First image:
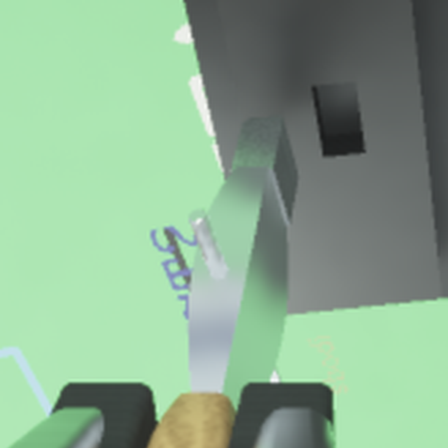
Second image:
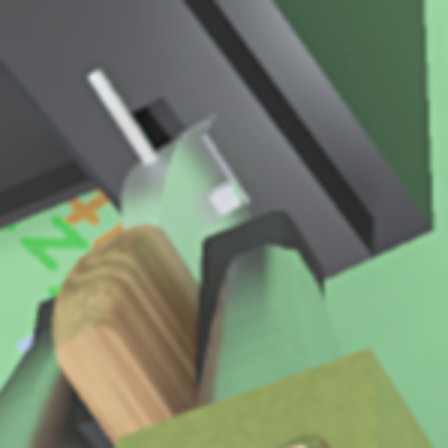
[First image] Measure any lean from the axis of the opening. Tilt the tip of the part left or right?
Left
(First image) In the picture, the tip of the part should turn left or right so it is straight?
left
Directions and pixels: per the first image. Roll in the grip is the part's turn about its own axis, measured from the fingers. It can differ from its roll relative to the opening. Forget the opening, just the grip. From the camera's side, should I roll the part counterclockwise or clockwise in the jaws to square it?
clockwise
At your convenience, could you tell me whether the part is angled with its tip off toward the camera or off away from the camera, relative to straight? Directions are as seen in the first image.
Toward
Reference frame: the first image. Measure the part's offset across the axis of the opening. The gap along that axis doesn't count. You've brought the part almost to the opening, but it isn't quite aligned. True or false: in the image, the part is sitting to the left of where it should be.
True
